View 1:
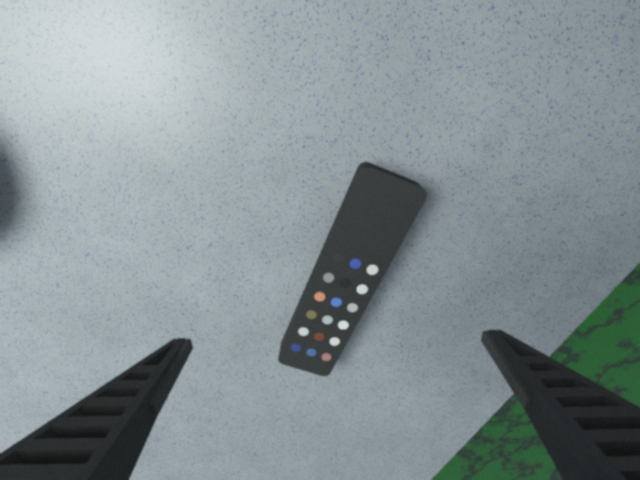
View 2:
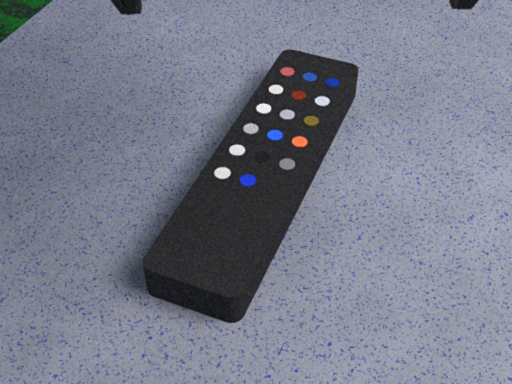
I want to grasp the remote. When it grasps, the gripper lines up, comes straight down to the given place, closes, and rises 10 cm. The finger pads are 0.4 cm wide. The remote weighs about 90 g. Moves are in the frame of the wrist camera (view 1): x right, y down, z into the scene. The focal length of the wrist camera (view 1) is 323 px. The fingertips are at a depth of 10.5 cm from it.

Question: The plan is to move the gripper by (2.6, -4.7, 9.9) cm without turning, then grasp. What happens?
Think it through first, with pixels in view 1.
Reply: Open fingertips: (294, 220) and (443, 214)
Their height above the table: 0.6 cm
Way in: clear.
The fingers overlap it by 1.0 cm from their tips.
Width at the pads: 4.6 cm
Once gripped, the pads press on it about 20° from head-on.
Weight: about 90 g
Center of mass: (342, 281), 5.0 cm horizontally from the middle of where it's gripped
The pads can hold that.
Answer: It's held firmly, and lifts cleanly.
